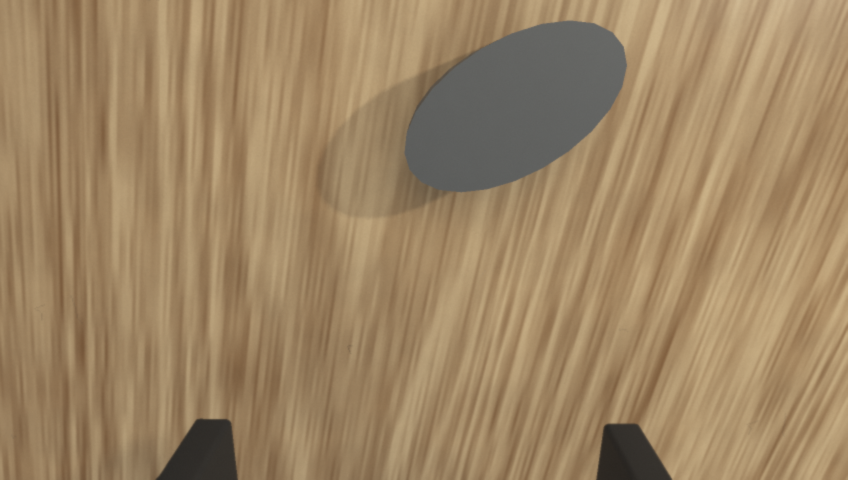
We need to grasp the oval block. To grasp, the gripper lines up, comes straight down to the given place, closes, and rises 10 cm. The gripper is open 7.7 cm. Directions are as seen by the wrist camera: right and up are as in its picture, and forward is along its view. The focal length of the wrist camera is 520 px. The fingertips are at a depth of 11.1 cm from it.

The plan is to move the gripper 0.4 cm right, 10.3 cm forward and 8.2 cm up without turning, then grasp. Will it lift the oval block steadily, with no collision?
No.

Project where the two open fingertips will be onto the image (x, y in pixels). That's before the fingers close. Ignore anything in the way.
(337, 153) and (524, 156)

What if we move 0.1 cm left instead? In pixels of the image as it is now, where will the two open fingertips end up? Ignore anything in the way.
(231, 459) and (593, 463)

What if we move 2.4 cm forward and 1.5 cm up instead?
(270, 359) and (566, 363)

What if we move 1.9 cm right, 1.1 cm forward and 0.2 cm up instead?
(335, 431) and (663, 435)

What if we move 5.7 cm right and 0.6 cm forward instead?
(499, 448) and (842, 452)

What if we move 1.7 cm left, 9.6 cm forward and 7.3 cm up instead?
(281, 173) and (474, 176)
